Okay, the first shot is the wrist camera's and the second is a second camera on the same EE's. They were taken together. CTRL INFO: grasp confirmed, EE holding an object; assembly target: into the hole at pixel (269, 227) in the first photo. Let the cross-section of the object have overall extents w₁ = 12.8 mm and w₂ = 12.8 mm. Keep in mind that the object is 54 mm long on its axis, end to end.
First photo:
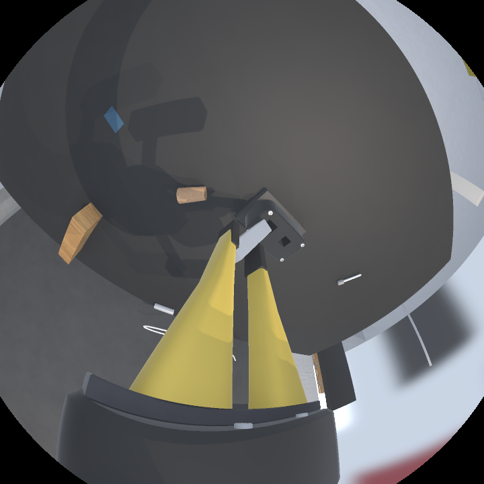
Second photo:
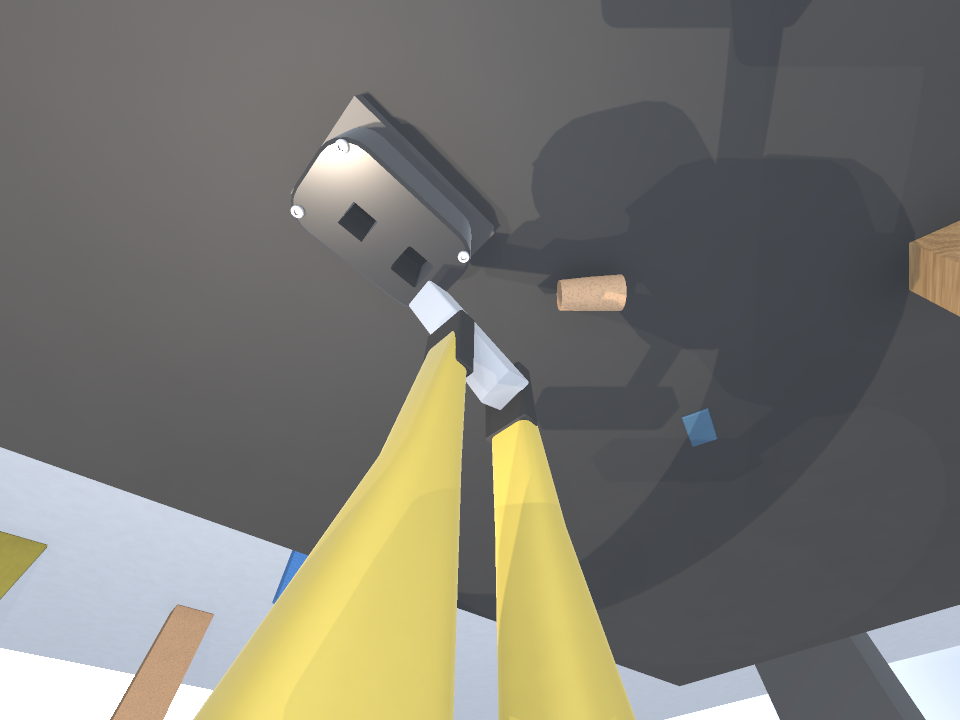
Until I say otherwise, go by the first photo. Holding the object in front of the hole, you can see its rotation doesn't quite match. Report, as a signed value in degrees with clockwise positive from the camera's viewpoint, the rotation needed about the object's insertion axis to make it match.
-3 degrees
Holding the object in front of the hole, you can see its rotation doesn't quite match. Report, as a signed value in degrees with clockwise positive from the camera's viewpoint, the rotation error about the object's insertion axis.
+3 degrees
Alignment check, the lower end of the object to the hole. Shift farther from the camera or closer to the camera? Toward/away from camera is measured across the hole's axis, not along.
farther
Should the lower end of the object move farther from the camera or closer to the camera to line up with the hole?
farther
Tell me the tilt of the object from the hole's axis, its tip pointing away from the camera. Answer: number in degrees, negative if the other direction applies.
+16
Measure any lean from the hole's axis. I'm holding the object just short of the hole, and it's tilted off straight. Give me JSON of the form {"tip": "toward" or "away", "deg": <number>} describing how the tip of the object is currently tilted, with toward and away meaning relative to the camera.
{"tip": "away", "deg": 16}
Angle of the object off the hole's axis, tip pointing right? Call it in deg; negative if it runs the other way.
+27
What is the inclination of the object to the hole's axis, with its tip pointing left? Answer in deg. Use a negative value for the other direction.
-27
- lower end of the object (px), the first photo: (263, 227)
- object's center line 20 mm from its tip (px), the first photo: (253, 236)
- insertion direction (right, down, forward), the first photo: [0.00, -0.59, 0.81]
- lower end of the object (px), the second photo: (429, 300)
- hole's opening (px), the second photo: (412, 267)
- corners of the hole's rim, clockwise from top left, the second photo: (409, 245), (434, 267), (414, 288), (389, 267)
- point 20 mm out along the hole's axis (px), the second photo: (404, 290)
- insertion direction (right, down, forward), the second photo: [0.00, -0.59, 0.81]
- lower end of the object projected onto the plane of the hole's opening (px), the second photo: (433, 284)
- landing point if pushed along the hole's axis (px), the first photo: (261, 220)
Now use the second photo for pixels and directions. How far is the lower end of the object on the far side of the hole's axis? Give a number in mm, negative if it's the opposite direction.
+4.6
